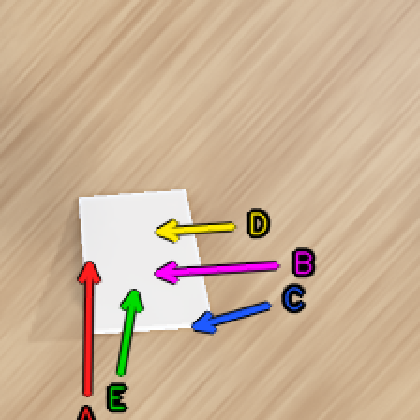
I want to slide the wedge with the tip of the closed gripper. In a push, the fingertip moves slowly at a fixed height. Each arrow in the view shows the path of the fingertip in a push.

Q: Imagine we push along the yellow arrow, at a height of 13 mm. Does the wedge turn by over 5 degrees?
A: Yes.
